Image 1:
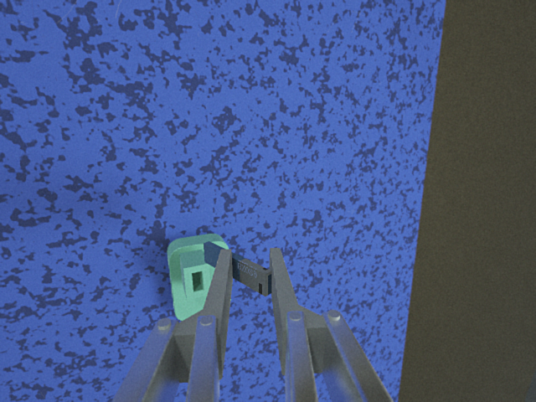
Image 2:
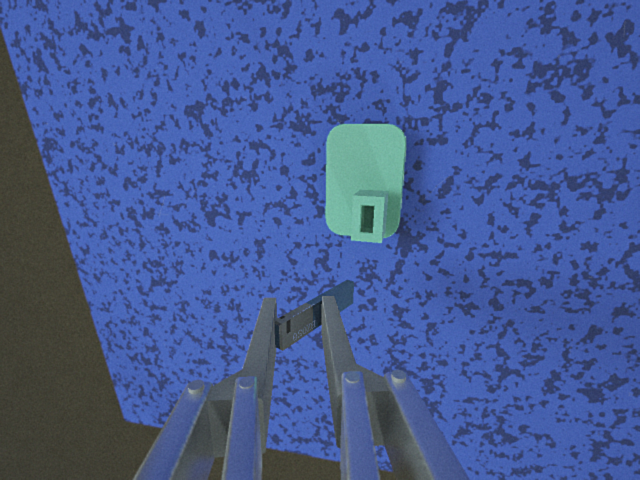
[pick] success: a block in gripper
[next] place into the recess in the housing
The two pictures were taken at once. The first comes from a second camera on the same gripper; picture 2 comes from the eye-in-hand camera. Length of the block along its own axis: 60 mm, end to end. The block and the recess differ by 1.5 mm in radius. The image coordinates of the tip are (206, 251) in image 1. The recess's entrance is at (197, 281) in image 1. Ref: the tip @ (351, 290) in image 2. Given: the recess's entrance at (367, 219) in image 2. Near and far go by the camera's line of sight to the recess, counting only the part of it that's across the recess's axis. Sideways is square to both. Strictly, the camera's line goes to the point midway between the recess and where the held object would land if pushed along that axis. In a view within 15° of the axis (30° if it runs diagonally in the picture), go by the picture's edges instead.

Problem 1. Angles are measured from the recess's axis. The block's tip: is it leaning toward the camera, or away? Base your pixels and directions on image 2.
toward
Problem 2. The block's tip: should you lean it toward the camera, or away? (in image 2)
away
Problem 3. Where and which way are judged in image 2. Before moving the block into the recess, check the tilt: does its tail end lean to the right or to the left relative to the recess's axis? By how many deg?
left, 21 deg
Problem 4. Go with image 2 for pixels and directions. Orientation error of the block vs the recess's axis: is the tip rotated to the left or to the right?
right
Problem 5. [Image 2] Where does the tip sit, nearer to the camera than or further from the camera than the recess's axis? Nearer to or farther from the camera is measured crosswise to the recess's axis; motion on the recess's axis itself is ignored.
further
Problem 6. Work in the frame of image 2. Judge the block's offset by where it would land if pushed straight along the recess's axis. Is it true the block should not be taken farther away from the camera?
Yes
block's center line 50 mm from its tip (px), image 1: (257, 277)
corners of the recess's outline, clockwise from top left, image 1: (191, 273), (201, 271), (203, 290), (193, 292)
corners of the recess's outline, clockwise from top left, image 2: (361, 205), (374, 206), (372, 233), (360, 232)
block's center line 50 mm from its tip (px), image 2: (292, 327)
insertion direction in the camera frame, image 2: [0.26, -0.29, 0.92]
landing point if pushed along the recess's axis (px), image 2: (358, 275)
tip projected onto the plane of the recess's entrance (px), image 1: (199, 237)
